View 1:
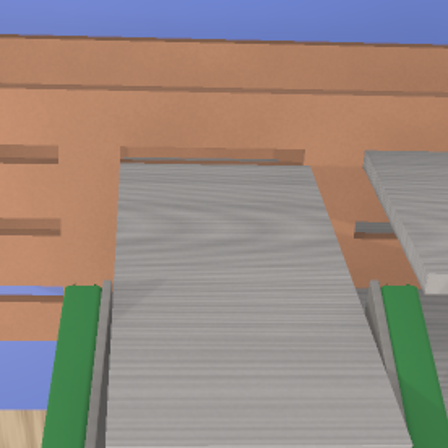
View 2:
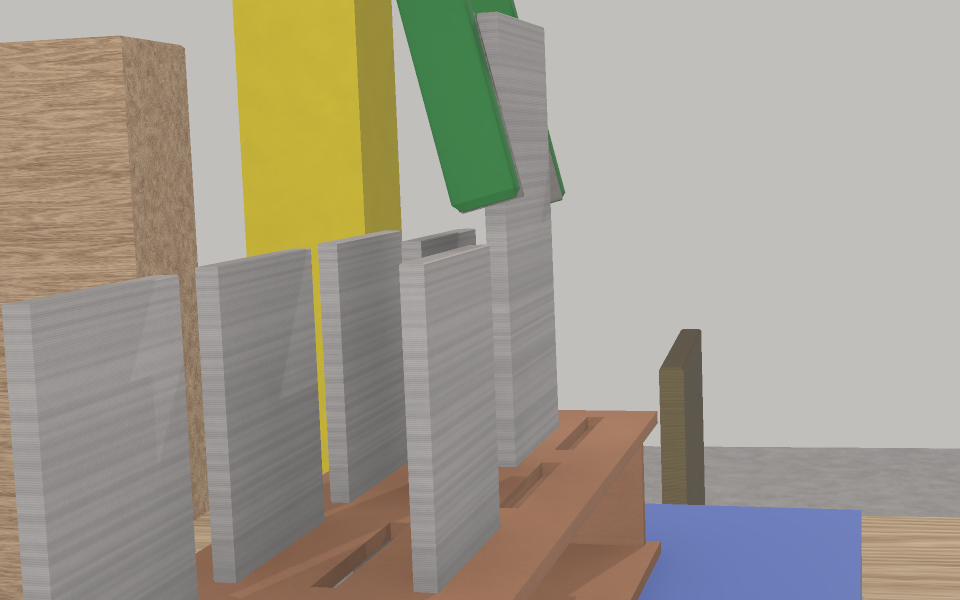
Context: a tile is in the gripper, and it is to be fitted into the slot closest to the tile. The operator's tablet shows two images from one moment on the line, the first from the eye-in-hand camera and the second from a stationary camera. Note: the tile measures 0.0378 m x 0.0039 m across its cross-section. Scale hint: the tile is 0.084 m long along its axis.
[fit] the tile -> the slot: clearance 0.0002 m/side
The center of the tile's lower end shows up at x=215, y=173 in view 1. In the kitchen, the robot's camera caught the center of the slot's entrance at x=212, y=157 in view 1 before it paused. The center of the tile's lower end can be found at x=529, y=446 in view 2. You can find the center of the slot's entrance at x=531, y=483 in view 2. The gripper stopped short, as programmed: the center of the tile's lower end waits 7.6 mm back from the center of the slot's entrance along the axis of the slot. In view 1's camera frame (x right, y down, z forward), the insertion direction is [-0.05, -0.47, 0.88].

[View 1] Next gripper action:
It's lined up and straight, so slide it straight in.
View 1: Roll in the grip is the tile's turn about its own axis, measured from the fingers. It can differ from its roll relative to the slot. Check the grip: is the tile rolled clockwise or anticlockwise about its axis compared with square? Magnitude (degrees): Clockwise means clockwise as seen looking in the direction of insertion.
Clockwise, 2°
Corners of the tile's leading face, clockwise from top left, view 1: x=120, y=162, x=309, y=165, x=308, y=183, x=120, y=180
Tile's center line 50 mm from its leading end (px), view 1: x=236, y=309
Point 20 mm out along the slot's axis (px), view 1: x=219, y=200
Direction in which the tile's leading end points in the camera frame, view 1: [-0.05, -0.48, 0.88]
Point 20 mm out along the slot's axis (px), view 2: x=527, y=385
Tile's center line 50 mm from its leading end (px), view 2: x=519, y=195
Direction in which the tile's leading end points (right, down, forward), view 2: [0.04, 0.99, 0.11]
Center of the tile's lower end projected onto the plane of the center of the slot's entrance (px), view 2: x=530, y=483
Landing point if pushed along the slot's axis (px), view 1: x=212, y=157
